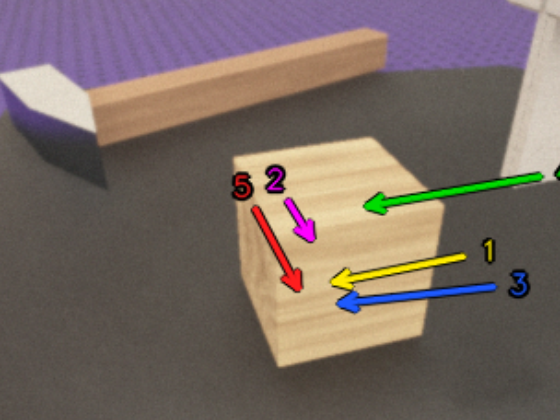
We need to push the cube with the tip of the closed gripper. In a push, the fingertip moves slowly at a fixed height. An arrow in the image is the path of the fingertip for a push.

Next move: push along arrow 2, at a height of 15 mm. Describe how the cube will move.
It slides along with almost no turn.
